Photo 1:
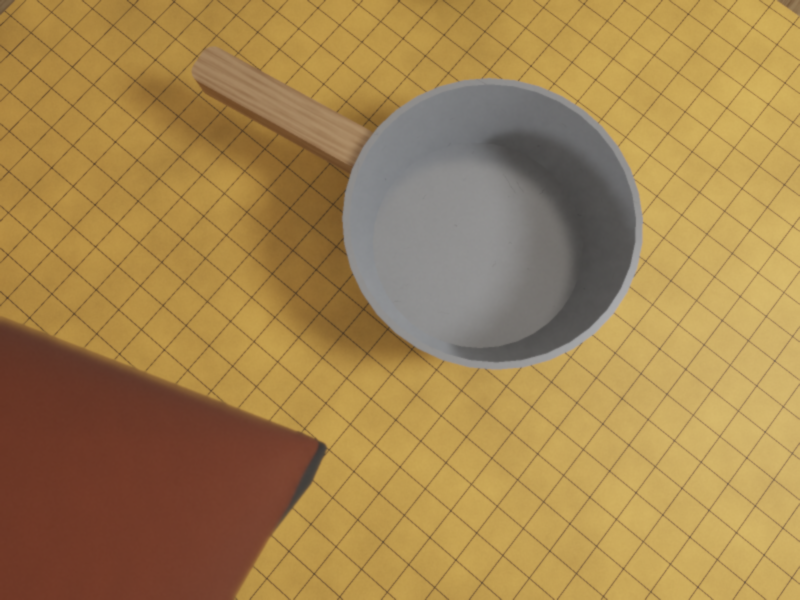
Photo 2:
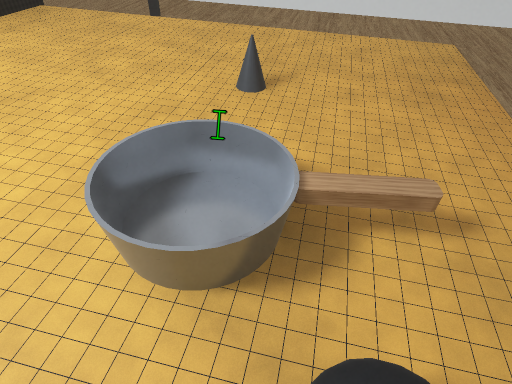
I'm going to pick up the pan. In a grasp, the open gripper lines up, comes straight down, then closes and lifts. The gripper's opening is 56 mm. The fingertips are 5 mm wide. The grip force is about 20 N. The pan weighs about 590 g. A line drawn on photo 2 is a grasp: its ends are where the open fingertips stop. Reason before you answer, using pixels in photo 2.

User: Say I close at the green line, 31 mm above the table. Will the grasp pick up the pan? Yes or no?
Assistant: Open fingertips: (219, 111) and (217, 138)
Way in: a finger hits the pan at (219, 121).
Answer: No
